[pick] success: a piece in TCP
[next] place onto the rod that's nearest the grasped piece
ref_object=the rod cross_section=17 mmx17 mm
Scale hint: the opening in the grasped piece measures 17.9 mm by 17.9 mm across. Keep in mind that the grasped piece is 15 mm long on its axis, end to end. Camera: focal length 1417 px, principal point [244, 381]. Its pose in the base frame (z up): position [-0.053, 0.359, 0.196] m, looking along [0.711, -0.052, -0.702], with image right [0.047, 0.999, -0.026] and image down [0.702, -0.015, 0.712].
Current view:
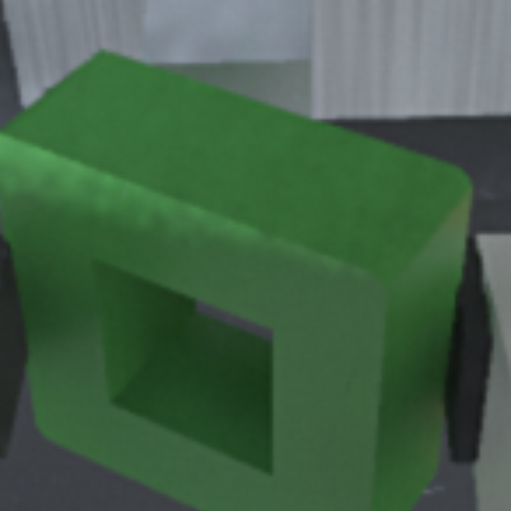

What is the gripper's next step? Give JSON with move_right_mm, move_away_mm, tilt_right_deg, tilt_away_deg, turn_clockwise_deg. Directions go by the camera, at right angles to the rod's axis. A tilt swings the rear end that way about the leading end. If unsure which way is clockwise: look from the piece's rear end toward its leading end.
{"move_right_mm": -4.8, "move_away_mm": -1.3, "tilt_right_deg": 30, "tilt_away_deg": -1, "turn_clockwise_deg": -2}
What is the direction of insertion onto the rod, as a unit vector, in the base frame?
[0.00, 0.00, -1.00]
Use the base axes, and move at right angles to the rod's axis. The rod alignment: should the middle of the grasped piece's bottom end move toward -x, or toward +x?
-x
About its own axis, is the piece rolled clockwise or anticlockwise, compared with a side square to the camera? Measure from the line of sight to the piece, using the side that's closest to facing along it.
anticlockwise
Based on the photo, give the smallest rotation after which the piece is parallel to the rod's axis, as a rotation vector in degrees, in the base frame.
[-30, 1, 0]
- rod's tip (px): [229, 133]
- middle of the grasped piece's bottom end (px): [272, 271]
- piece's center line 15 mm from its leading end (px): [185, 368]
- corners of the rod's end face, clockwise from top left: [139, 64], [310, 59], [312, 196], [154, 200]
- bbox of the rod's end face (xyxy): [139, 59, 312, 200]
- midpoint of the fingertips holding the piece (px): [231, 295]
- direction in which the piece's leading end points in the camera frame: [0.52, -0.61, 0.60]
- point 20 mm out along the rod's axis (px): [222, 259]
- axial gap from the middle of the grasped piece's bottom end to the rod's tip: 20.0 mm
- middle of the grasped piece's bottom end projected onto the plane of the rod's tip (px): [274, 145]
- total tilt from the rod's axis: 30°
